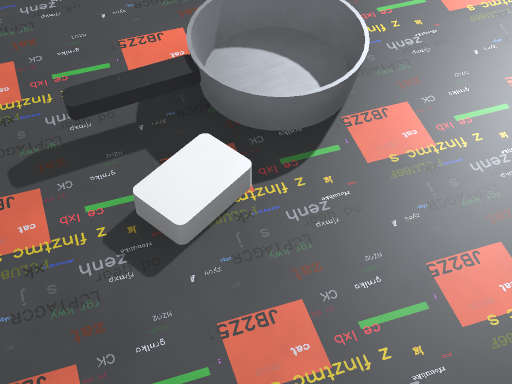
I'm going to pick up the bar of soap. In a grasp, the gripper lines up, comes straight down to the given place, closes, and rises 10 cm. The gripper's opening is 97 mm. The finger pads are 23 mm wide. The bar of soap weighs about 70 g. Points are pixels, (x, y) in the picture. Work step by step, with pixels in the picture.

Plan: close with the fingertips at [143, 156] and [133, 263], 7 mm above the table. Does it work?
Way in: clear.
The fingers overlap it by 16 mm from their tips.
They meet a corner or a slope.
That's too steep for friction to hold.
Answer: No.
